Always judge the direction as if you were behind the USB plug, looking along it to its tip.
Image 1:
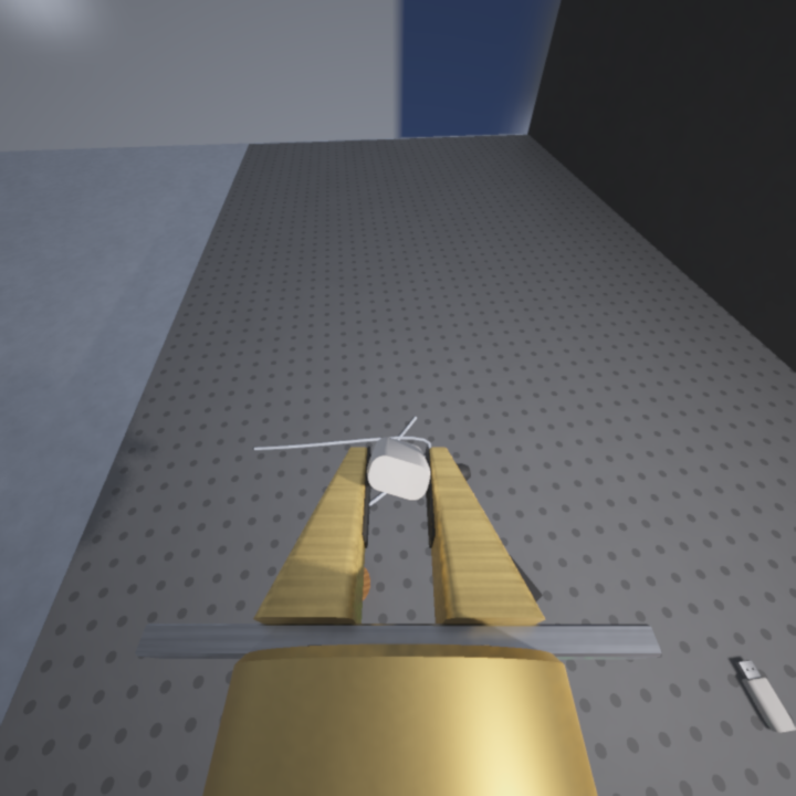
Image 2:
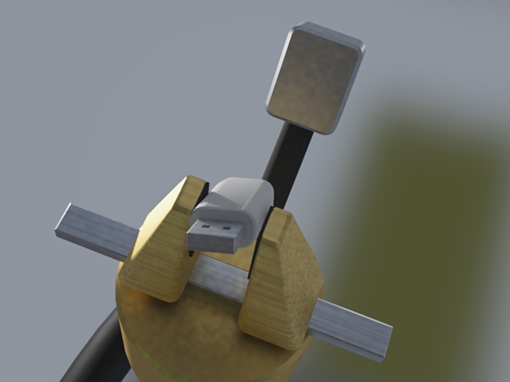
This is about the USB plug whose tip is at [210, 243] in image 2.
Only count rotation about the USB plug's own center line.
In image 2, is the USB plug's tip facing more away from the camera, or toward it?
Toward
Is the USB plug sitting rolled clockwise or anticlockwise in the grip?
Clockwise
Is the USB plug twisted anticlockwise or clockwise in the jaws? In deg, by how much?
17 degrees clockwise
